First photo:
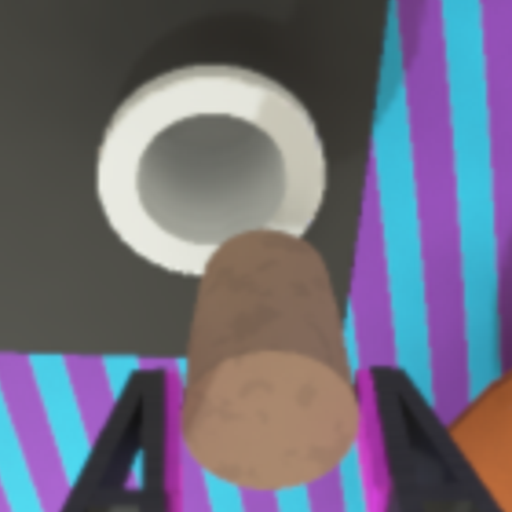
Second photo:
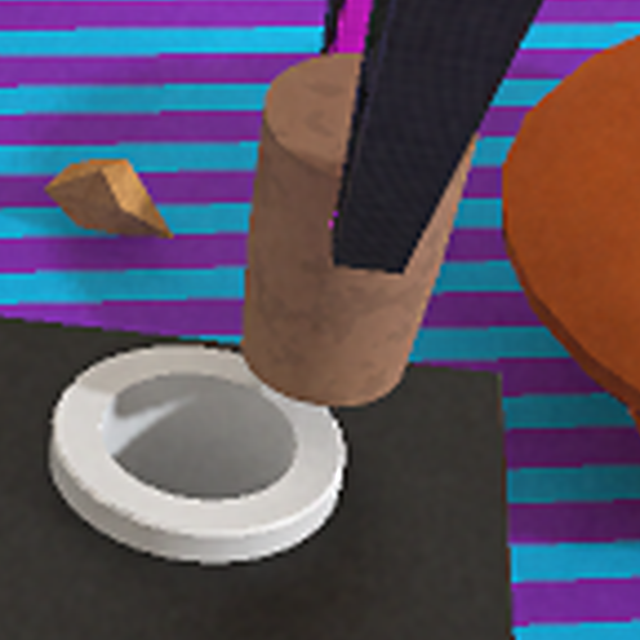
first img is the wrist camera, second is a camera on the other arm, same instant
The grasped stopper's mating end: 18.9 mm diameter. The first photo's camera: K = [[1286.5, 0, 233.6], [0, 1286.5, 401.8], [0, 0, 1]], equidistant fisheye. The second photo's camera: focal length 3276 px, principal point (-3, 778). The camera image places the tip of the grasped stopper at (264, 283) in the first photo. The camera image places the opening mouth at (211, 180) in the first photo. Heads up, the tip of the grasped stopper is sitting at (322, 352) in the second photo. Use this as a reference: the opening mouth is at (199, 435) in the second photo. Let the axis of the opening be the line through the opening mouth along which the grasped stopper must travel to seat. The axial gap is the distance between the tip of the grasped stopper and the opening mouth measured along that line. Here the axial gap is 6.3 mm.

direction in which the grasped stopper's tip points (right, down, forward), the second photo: [-0.08, 0.67, 0.74]

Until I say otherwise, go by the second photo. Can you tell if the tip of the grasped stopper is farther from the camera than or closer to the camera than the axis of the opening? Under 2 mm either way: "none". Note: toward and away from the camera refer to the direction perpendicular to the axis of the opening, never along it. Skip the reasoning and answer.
farther

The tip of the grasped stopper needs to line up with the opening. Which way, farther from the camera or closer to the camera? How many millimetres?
8.4 mm closer
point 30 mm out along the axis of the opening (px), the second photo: (240, 187)
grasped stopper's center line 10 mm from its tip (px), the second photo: (338, 273)
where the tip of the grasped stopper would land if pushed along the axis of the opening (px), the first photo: (261, 257)
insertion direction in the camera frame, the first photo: [-0.04, -0.62, 0.78]

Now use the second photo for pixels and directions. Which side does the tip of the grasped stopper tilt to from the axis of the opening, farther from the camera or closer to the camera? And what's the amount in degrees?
2.0 degrees farther
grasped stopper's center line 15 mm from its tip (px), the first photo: (267, 351)
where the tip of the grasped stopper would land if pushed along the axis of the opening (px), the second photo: (313, 401)

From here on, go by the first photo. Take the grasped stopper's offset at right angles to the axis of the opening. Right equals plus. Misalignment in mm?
5.8 mm

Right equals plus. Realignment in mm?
-5.8 mm
